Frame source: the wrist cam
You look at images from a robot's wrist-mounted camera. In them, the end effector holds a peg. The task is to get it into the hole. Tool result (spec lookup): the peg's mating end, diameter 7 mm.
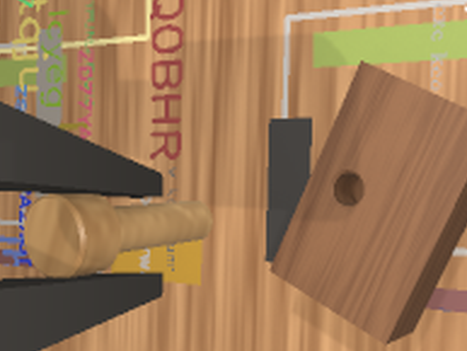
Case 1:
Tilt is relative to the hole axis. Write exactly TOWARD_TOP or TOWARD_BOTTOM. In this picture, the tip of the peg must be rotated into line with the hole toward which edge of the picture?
TOWARD_BOTTOM

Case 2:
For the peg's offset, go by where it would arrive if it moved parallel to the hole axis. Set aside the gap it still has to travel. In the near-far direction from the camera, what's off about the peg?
It's too far from the camera.

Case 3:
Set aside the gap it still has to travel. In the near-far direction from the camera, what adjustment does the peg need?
Move it nearer the camera.

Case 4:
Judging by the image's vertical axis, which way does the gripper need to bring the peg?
Up
